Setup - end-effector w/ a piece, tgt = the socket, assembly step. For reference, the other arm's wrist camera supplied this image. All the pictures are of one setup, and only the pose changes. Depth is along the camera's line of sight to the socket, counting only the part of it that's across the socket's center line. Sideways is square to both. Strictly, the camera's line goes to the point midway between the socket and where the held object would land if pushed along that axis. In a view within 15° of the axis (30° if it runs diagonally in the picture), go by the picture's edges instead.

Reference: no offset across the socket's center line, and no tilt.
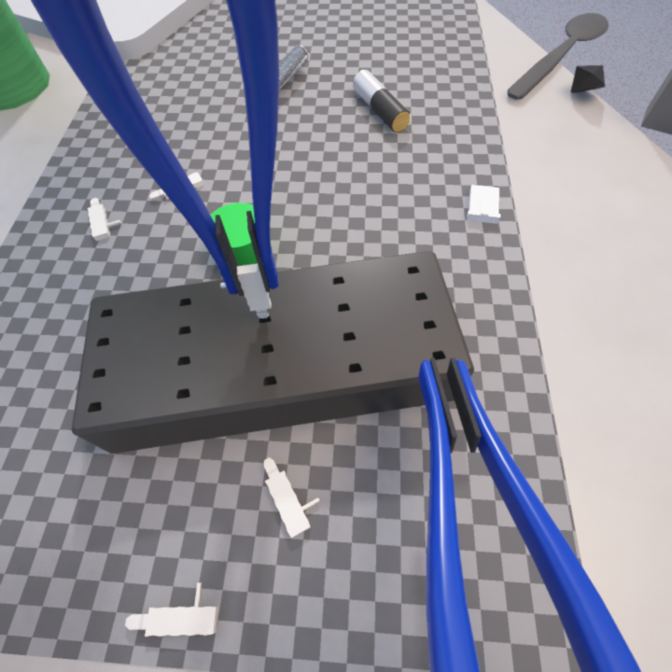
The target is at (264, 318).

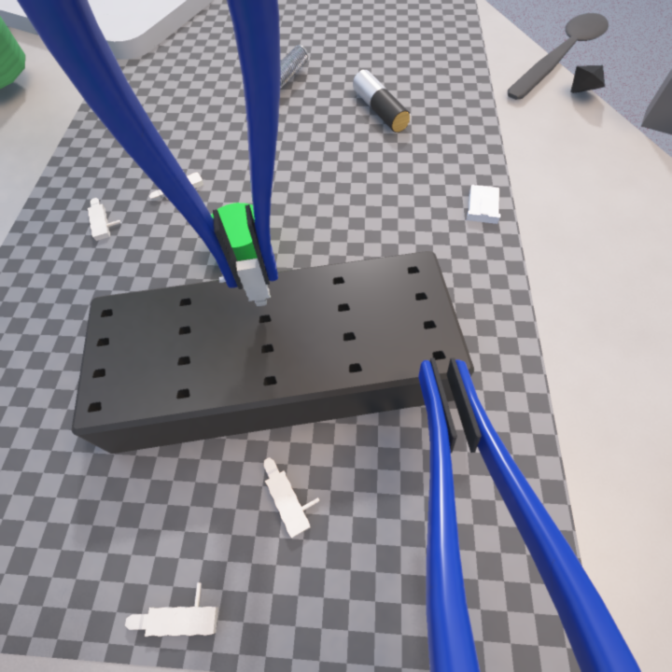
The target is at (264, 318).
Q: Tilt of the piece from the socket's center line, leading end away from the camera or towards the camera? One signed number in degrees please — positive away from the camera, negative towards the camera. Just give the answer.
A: 8
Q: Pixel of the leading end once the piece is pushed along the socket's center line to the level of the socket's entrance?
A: (264, 310)
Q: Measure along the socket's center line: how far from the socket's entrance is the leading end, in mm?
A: 5.1 mm

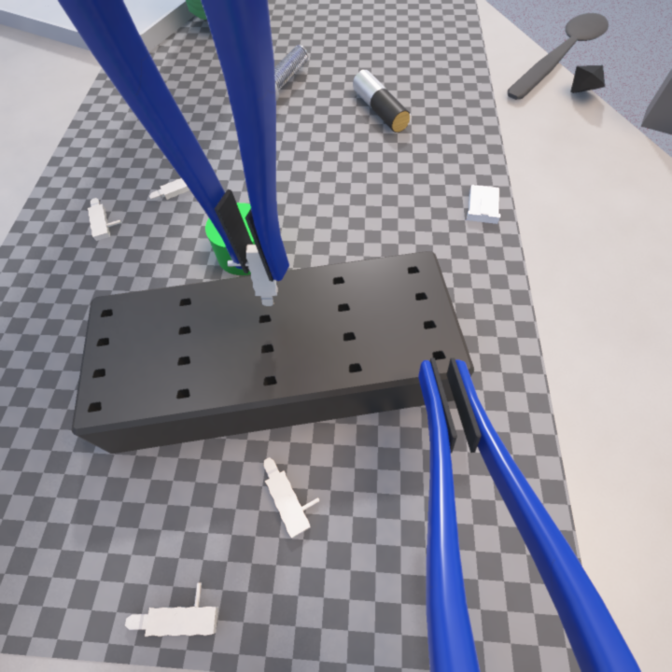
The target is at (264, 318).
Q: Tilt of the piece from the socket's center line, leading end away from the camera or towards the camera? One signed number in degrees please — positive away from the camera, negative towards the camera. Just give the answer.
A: -2
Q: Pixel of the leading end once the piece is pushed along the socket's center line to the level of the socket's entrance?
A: (272, 317)
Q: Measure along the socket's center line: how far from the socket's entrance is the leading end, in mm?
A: 9.3 mm

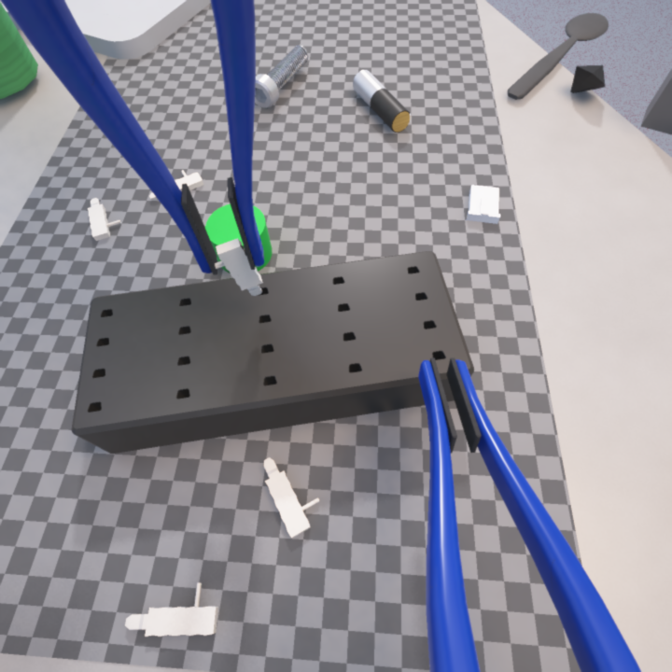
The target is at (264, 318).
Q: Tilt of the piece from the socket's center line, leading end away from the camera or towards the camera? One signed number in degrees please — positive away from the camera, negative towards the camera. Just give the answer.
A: 3
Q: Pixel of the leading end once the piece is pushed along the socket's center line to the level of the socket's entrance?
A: (263, 312)
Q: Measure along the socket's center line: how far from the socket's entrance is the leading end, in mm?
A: 13.5 mm

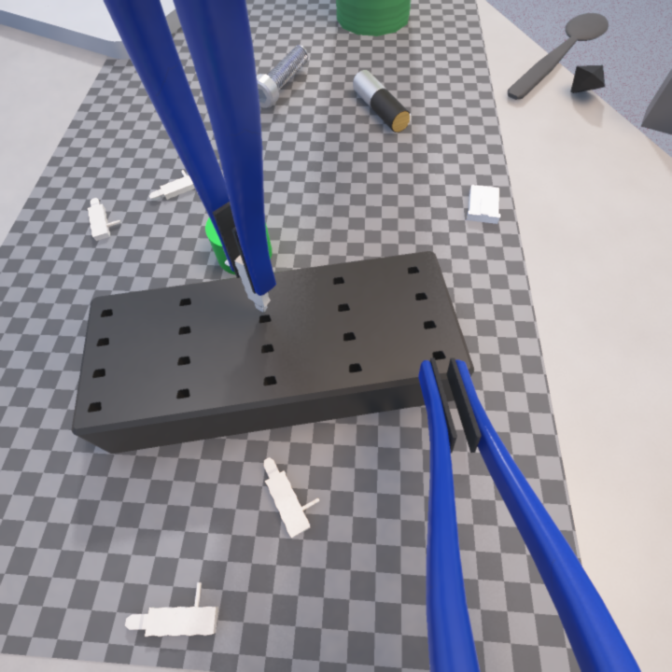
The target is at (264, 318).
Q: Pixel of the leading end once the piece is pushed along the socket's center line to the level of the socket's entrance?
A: (264, 313)
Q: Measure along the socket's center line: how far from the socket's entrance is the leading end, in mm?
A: 2.4 mm

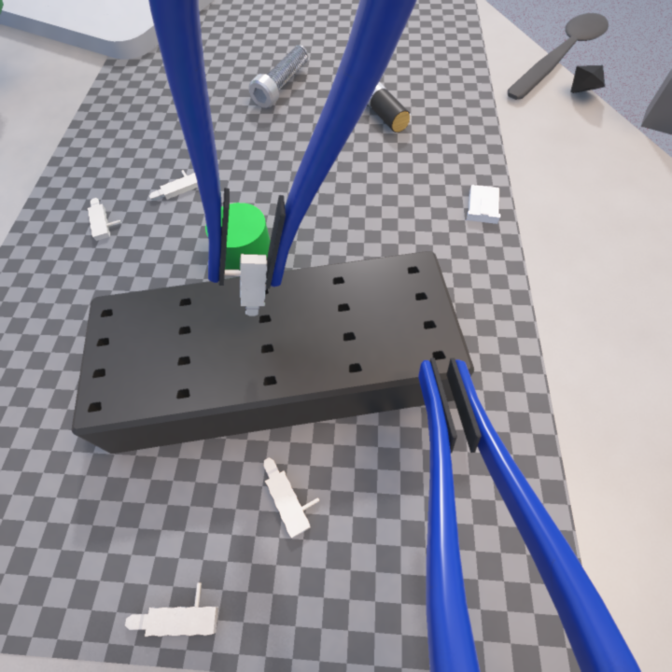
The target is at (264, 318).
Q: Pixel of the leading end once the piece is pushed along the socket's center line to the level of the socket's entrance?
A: (259, 335)
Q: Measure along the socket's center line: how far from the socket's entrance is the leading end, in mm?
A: 15.7 mm

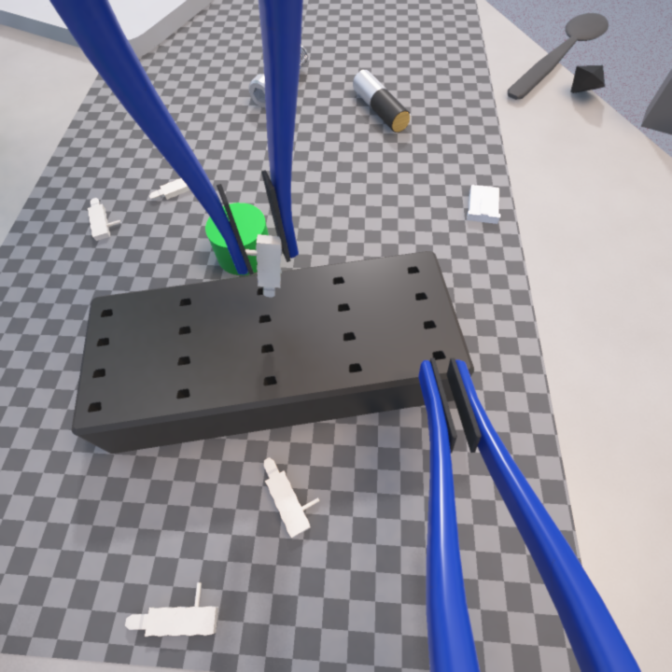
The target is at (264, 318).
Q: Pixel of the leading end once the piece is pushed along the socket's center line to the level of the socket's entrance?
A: (275, 314)
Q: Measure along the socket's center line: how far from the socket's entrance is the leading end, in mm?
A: 14.0 mm
